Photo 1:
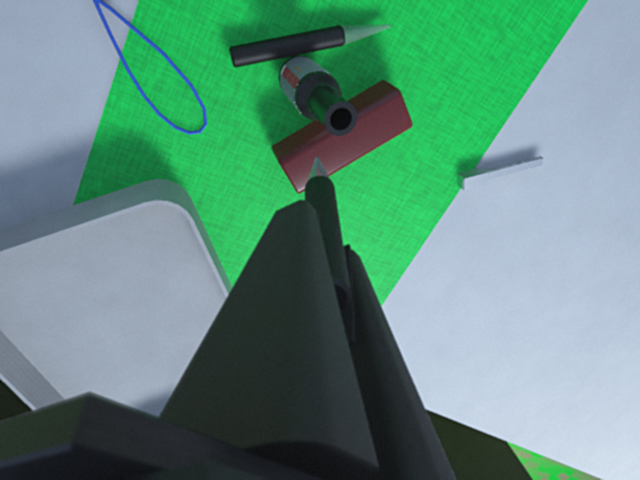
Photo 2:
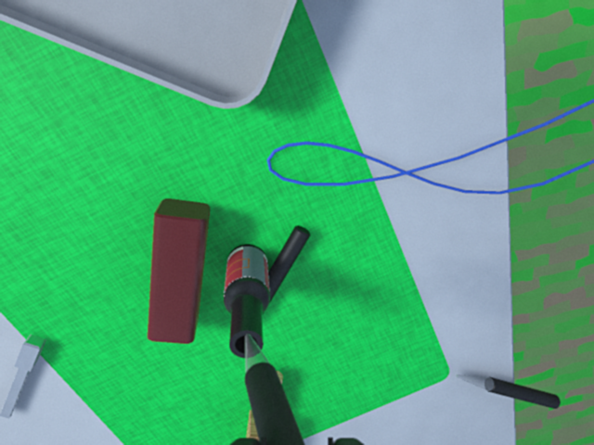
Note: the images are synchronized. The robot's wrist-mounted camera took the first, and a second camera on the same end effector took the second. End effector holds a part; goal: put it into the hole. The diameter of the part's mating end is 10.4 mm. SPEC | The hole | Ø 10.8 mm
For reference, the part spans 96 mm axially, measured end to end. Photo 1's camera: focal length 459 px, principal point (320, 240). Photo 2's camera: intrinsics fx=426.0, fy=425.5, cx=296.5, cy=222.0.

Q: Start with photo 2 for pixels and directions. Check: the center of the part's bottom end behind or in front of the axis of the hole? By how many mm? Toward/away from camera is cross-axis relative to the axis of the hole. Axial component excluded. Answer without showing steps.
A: In front, 19.6 mm
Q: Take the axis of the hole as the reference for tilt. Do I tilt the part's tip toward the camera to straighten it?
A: Yes.
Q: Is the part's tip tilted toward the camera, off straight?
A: No.
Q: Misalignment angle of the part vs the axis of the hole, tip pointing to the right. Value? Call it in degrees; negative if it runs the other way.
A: -9
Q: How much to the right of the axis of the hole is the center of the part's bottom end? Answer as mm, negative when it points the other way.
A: +0.7
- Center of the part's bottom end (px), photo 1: (317, 159)
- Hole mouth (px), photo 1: (340, 119)
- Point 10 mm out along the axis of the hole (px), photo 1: (347, 126)
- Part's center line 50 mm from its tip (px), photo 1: (321, 213)
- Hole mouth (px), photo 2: (246, 344)
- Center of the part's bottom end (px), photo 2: (247, 336)
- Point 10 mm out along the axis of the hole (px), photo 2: (246, 359)
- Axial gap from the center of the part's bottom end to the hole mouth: 19.2 mm
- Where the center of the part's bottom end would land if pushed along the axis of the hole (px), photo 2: (248, 309)
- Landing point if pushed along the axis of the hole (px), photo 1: (306, 143)
